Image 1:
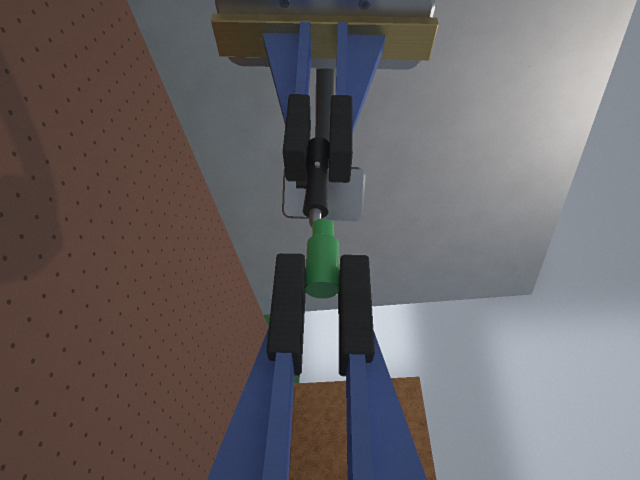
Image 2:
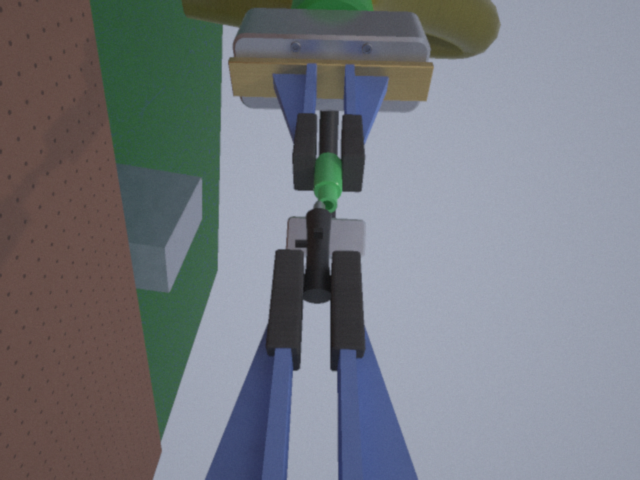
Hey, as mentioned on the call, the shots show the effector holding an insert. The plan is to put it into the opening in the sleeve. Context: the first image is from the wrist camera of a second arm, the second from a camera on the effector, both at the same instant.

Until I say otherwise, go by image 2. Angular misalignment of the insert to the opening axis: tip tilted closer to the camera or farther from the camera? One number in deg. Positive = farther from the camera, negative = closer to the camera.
-7

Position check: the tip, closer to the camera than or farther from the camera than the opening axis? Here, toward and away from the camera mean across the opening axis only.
closer

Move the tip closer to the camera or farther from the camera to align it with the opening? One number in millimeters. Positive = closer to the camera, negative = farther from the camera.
-1.3
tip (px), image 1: (314, 227)
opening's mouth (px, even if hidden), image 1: (323, 225)
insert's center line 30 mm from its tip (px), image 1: (318, 157)
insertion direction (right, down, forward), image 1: [-0.02, 0.80, -0.60]
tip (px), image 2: (319, 202)
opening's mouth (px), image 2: (327, 205)
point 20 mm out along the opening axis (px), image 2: (326, 249)
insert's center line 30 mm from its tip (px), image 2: (317, 279)
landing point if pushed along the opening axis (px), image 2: (319, 202)
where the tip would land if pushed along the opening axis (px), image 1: (314, 227)

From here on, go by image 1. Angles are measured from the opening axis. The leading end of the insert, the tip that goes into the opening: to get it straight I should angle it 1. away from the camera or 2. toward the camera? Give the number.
2

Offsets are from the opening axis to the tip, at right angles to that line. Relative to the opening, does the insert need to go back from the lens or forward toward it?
Forward toward the lens, 1.4 mm.
